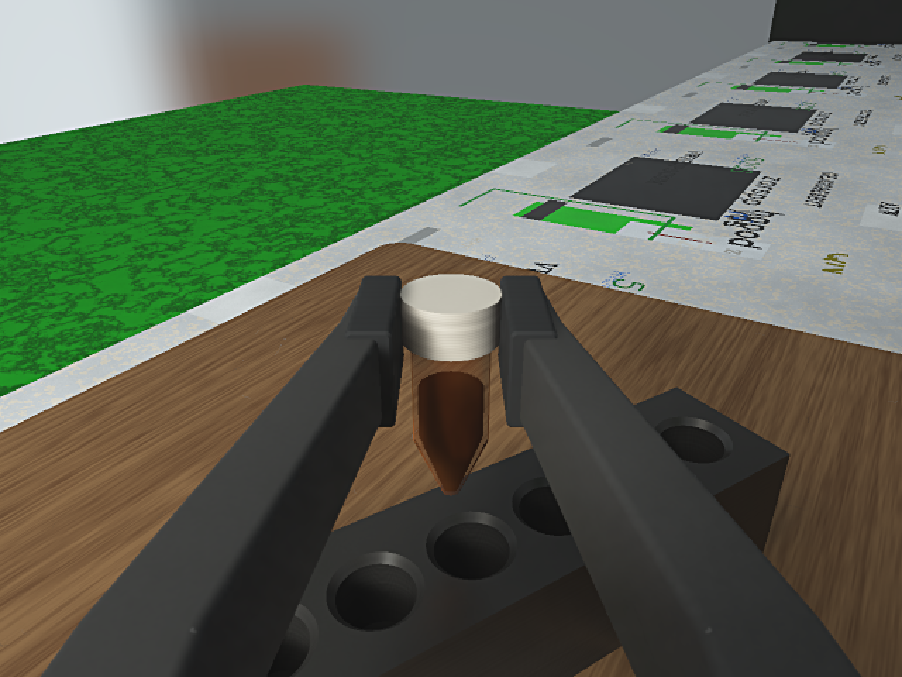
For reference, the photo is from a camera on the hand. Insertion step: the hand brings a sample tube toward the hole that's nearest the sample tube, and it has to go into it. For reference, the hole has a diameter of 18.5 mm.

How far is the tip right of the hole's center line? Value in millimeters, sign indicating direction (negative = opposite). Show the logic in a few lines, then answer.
Tip at (451, 489), hole at (471, 543)
Gap along the axis ≈ 14.8 mm
Pushed straight in, it lands at (452, 536)
Its miss has a component of 19.2 px left
Scale that way ≈ 4.1 px/mm
Offset = 19.2 / 4.1 = 4.7 mm
So: -4.7
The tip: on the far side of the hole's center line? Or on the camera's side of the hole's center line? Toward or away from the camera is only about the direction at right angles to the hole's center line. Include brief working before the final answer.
Tip at (451, 489), hole at (471, 543)
Gap along the axis ≈ 14.8 mm
Pushed straight in, it lands at (452, 536)
Its miss has a component of 8.1 px away from the camera
Scale that way ≈ 3.04 px/mm
Offset = 8.1 / 3.04 = 2.7 mm
So: far side
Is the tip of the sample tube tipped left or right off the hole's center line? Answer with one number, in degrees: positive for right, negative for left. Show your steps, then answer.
Tip at (451, 489)
50 mm back along its center line: (451, 293)
If it were straight, that would be at (445, 296)
The difference has a component of 5.3 px right
At about 4.98 px/mm, that's 5.3 / 4.98 = 1.1 mm
Its tail end leans asin(1.1 / 50) = 1° that way, so its tip points left
So: -1
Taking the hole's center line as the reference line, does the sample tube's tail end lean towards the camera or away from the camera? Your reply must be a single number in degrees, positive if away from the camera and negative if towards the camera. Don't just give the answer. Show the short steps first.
If it were straight, the sample tube would be seen about 49° from end-on
It's seen about 51° from end-on
Its tail end leans 51 - 49 = 2° away from the camera, so its tip points towards the camera
So: 2
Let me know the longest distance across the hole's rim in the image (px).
76 px
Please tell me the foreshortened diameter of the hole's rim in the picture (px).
57 px
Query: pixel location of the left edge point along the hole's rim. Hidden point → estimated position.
(433, 544)
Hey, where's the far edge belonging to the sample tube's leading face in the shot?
(451, 483)
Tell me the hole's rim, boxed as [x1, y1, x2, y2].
[433, 516, 509, 573]
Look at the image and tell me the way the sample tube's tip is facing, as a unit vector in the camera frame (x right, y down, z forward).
[0.00, 0.89, 0.45]
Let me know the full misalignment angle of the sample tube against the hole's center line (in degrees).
2°
